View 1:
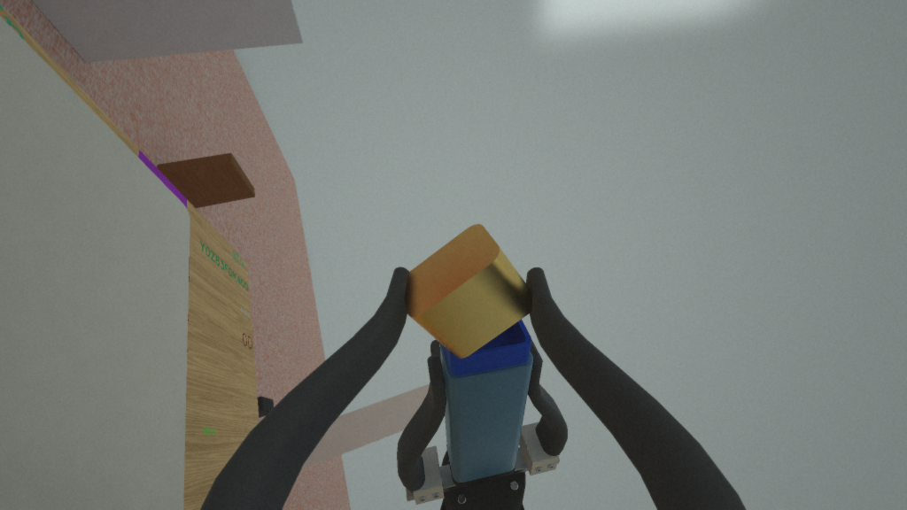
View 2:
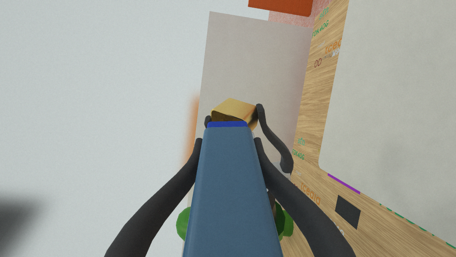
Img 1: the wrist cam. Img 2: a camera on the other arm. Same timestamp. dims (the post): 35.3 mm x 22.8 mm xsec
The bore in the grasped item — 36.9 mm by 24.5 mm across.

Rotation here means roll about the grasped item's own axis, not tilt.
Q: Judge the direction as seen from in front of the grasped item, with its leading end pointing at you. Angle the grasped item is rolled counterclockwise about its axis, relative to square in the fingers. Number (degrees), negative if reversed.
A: -19.8

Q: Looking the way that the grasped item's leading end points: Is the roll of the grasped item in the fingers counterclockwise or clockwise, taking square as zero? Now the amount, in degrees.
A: 19.8° counterclockwise

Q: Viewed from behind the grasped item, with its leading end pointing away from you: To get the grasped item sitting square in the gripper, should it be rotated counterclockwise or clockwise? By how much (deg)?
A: 19.8° clockwise

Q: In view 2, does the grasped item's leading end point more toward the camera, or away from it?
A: toward
